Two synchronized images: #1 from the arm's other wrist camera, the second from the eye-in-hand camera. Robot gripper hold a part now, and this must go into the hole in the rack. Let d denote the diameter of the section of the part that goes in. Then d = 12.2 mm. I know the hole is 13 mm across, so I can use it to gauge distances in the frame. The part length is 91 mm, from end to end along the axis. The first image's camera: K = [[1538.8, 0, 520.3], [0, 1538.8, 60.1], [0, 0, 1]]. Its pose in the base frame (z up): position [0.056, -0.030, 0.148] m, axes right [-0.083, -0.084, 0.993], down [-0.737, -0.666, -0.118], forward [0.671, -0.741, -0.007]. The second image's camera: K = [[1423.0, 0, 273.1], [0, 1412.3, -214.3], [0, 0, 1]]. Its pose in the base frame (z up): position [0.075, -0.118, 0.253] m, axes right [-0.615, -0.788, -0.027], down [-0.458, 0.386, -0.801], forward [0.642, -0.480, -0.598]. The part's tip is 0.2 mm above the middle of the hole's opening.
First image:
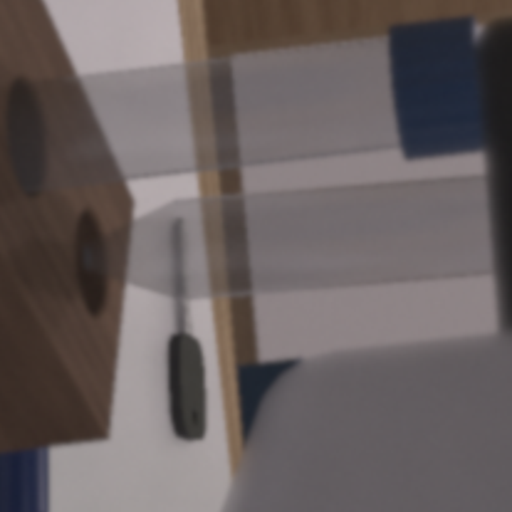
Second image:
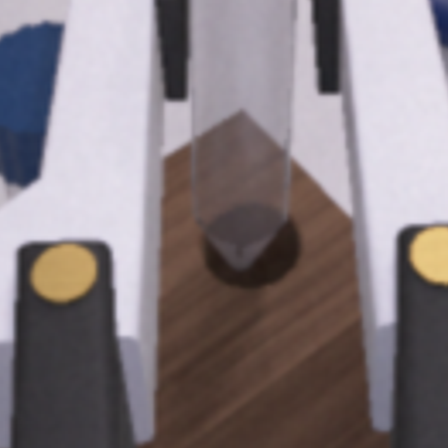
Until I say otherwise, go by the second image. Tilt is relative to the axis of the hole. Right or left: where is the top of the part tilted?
right
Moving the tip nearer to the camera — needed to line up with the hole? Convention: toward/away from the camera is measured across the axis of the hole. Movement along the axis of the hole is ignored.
no
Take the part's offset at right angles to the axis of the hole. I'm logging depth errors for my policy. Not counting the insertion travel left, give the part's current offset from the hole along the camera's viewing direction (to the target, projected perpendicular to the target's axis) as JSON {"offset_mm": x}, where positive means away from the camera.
{"offset_mm": -2}
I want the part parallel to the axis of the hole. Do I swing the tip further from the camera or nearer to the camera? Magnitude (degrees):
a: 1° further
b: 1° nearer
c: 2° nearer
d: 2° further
d
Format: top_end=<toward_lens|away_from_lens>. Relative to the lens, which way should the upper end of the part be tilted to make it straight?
top_end=toward_lens
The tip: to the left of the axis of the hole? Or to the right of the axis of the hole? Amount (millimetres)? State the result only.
left, 2 mm
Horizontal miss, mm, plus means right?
-2 mm
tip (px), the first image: (87, 257)
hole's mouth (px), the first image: (92, 262)
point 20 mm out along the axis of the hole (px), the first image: (253, 243)
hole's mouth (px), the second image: (251, 243)
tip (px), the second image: (240, 259)
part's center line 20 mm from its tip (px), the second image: (241, 157)
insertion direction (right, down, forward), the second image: [0.03, 0.80, 0.60]
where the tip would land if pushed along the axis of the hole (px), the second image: (240, 260)
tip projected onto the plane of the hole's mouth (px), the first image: (85, 257)
